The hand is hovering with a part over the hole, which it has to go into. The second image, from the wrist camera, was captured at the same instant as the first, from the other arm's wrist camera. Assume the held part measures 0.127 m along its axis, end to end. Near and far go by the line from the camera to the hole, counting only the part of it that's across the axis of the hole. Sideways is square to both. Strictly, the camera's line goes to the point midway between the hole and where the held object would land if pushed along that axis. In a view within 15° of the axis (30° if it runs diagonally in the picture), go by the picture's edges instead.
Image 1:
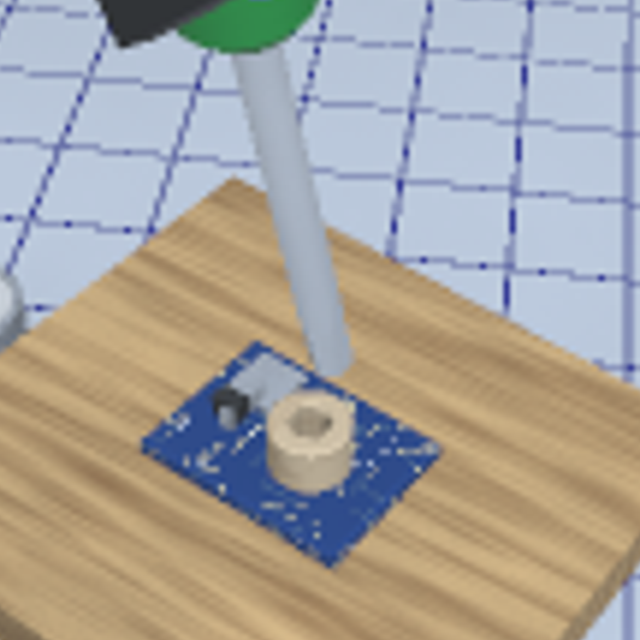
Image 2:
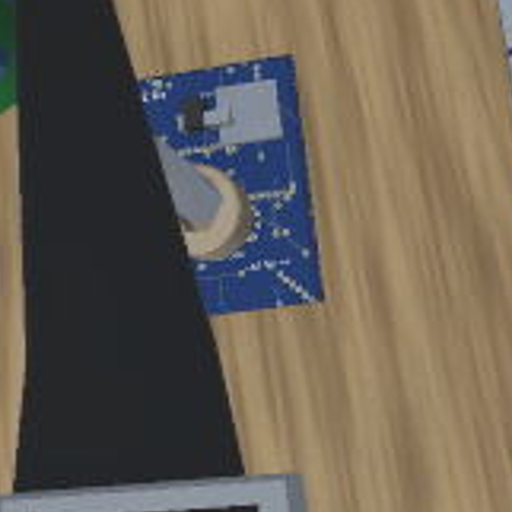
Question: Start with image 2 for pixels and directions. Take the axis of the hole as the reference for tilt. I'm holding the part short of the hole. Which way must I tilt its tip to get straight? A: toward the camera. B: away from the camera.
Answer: B
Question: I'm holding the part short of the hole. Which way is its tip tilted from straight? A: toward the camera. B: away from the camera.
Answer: A
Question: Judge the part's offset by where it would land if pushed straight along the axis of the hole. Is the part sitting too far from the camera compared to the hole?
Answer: No
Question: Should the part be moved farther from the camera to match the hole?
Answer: Yes
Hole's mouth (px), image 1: (310, 421)
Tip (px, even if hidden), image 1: (332, 363)
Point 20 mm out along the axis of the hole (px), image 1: (310, 331)
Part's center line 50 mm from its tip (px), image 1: (271, 111)
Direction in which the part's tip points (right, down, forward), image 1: [0.10, 0.72, 0.69]
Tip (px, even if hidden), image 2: (203, 202)
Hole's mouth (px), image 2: (196, 208)
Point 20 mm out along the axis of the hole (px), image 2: (160, 188)
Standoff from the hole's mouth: 10.8 mm
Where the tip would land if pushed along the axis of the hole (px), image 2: (221, 212)
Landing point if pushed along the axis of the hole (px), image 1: (332, 409)
